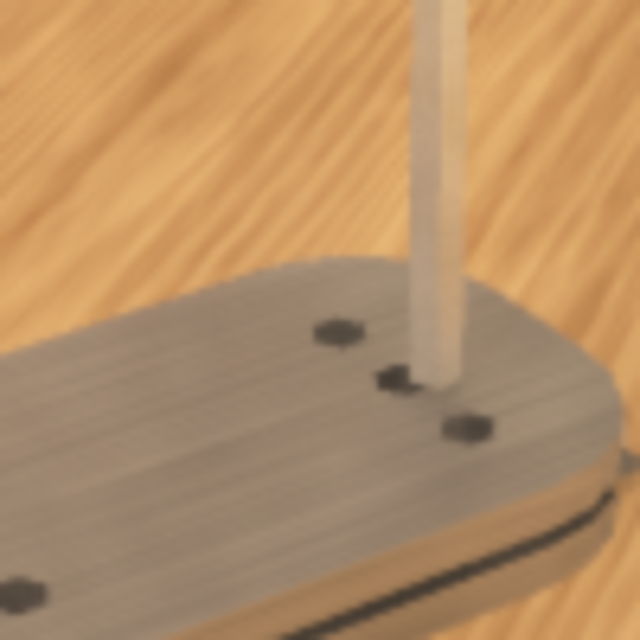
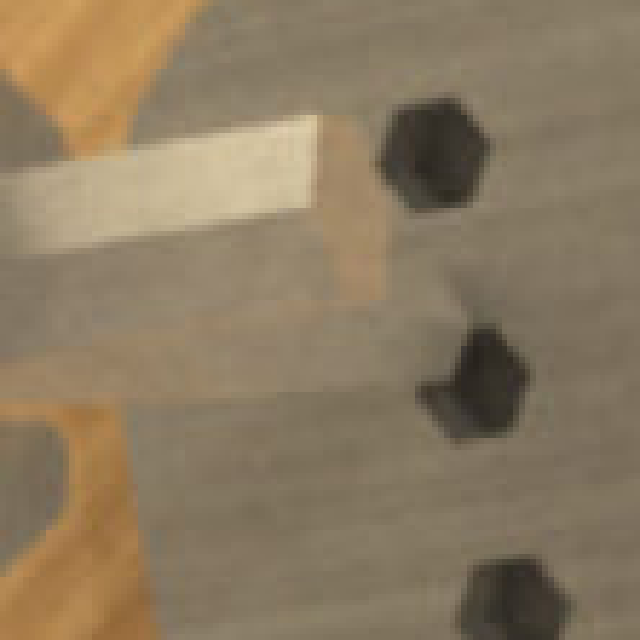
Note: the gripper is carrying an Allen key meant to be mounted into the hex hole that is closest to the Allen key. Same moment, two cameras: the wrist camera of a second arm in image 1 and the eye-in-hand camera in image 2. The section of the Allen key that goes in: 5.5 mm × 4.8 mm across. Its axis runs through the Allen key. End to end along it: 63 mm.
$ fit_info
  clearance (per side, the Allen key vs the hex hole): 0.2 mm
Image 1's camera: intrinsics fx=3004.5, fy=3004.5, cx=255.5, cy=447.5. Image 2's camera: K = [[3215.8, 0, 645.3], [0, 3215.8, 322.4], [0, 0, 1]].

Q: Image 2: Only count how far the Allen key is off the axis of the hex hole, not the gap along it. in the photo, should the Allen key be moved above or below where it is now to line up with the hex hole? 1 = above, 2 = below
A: 2
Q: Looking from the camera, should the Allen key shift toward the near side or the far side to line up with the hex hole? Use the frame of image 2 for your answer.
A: Near side
